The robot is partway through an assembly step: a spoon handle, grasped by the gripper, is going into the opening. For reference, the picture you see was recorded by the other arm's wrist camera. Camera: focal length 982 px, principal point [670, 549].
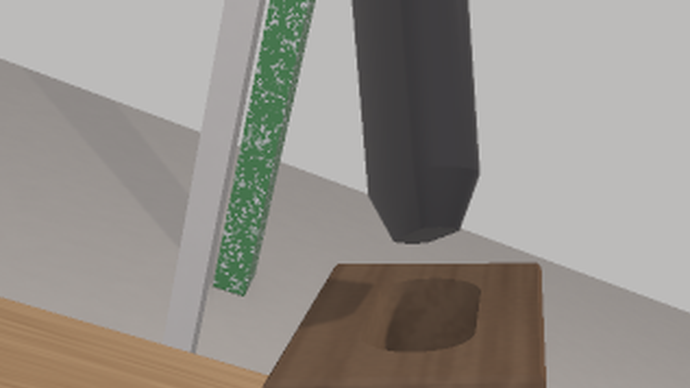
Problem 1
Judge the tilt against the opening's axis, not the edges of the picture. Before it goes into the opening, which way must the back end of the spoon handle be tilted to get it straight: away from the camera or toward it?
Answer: The back end must be tilted 22° toward the camera.
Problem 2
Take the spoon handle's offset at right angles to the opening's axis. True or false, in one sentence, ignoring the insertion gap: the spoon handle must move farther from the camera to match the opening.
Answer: False, it must not move farther from the camera.
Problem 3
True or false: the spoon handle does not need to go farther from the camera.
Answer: True
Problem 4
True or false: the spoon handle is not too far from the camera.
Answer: False
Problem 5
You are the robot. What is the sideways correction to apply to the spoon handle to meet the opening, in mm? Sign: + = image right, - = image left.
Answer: -0.7 mm
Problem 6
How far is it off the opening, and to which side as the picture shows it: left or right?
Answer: 0.7 mm to the right
